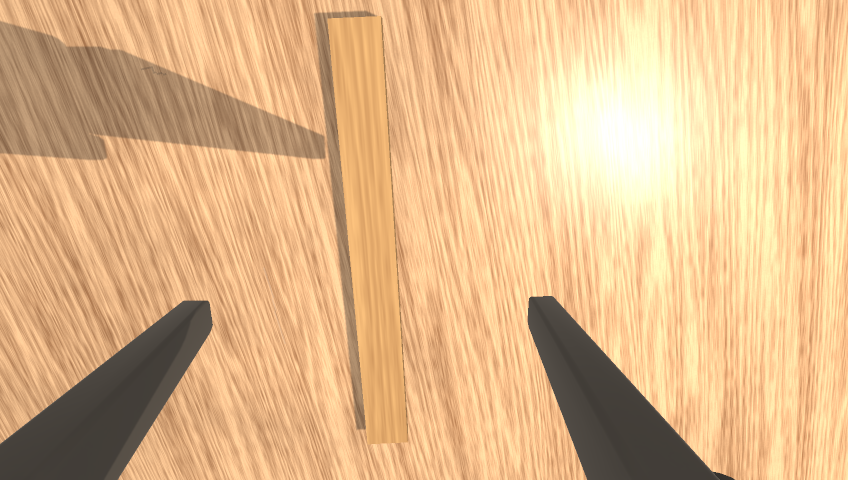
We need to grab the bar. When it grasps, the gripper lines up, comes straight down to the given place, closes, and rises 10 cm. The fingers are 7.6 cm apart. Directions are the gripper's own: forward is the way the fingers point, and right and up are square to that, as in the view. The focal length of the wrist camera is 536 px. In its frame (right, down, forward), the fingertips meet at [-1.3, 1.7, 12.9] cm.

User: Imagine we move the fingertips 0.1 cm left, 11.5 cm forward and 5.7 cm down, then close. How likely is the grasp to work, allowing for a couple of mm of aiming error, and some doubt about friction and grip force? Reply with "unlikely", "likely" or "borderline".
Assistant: borderline

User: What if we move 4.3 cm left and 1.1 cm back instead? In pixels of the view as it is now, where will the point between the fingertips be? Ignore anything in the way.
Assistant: [169, 336]

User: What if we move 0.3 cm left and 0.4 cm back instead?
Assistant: [355, 320]

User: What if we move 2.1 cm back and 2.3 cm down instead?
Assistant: [367, 450]

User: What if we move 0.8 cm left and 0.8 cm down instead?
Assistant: [339, 341]
